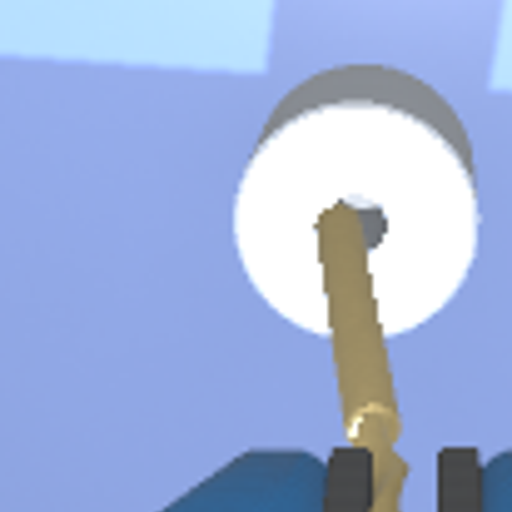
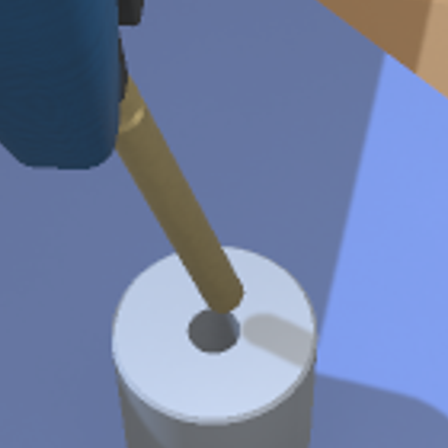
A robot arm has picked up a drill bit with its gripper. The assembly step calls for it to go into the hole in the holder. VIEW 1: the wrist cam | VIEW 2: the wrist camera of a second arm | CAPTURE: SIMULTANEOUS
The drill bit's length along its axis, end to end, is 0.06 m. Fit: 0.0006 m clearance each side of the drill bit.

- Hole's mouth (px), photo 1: (356, 224)
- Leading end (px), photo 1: (337, 224)
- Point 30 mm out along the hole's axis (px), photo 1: (337, 343)
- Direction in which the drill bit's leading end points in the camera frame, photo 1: [-0.12, -0.51, 0.85]
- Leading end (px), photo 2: (225, 296)
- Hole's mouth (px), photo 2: (214, 330)
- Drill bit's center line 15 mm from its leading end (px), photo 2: (172, 202)
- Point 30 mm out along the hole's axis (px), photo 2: (205, 89)
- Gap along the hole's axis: 3.5 mm
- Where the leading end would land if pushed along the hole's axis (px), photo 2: (226, 319)
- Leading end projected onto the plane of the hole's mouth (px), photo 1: (339, 212)
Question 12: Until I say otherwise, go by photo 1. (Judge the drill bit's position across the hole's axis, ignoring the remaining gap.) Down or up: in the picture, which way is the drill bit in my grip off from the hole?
up
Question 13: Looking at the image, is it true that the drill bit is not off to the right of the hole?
Yes
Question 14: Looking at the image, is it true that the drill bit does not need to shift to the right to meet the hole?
No
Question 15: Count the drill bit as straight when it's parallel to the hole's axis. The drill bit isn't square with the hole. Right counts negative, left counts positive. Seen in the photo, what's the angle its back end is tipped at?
-7°
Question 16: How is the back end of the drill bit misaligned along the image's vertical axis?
Tilted down
